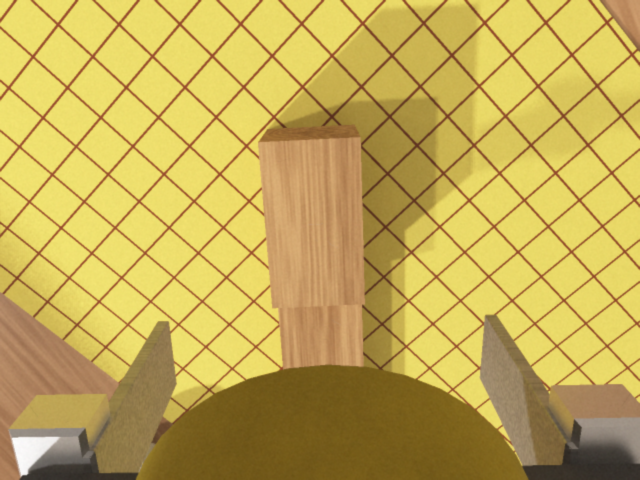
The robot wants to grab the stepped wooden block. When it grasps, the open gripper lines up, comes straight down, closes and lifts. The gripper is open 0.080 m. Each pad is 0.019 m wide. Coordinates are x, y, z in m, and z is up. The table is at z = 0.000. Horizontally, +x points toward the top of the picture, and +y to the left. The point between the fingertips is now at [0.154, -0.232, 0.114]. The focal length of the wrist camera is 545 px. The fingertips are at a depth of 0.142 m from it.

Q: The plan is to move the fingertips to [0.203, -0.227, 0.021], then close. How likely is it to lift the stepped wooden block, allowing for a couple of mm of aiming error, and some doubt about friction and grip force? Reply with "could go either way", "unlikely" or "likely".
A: could go either way
